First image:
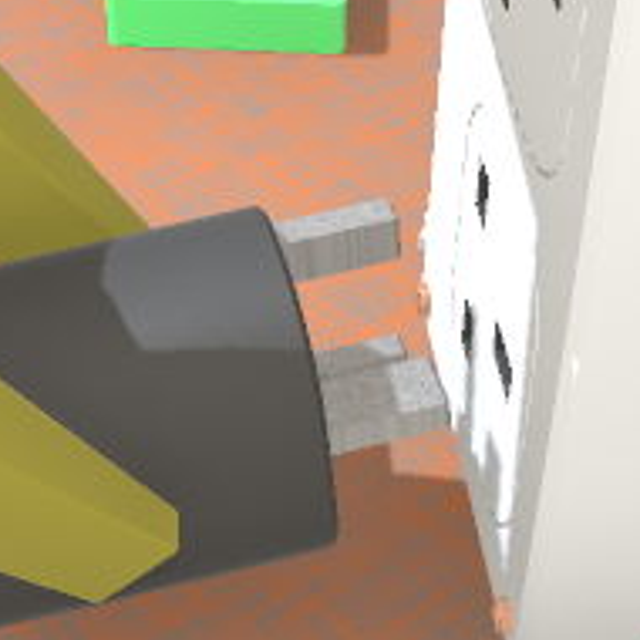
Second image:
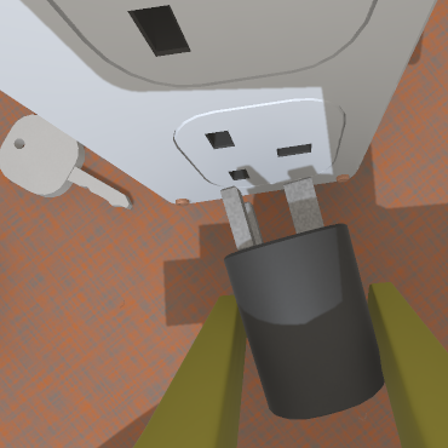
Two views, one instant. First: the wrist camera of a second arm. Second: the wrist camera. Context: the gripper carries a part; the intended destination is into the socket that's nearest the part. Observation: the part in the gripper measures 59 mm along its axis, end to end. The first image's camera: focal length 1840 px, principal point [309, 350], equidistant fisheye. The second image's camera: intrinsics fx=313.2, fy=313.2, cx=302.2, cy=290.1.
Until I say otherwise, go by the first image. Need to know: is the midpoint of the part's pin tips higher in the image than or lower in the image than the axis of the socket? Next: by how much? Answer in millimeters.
Lower, 3.1 mm
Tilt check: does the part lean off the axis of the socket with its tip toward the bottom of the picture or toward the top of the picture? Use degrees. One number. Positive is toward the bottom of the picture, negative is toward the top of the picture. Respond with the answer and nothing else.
-9
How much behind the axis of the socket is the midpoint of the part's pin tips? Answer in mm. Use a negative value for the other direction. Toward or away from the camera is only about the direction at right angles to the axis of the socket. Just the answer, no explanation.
3.4
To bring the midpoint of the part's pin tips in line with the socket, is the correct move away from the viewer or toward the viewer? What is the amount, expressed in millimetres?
Toward, 3.4 mm
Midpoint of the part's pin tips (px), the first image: [423, 348]
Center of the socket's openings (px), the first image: [489, 317]
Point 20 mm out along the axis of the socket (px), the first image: [320, 328]
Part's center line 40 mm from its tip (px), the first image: [92, 426]
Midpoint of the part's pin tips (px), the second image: [271, 188]
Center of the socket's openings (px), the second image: [266, 154]
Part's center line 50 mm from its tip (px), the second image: [317, 354]
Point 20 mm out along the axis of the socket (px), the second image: [277, 229]
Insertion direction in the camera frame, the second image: [-0.15, -0.99, 0.00]
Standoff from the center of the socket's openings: 7.6 mm
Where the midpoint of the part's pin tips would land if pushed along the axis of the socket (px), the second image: [267, 161]
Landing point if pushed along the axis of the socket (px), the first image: [485, 343]
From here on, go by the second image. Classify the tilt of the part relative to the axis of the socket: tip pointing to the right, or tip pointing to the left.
Left
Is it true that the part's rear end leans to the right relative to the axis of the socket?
Yes
